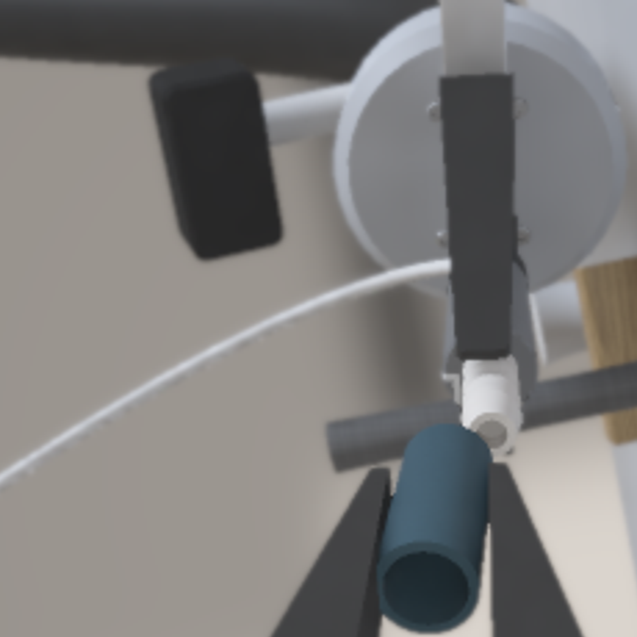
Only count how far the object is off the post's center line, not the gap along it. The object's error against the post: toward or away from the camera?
Toward
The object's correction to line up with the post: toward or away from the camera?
Away
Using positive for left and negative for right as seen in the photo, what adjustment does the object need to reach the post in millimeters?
-6.6 mm
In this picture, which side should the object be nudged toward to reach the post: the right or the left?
It should be nudged toward the right.
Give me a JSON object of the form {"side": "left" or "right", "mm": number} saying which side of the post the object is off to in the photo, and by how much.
{"side": "left", "mm": 6.6}
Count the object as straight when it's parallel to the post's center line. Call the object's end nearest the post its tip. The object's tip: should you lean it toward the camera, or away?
away
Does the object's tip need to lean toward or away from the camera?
It needs to lean away from the camera.
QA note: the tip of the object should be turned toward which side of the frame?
Left
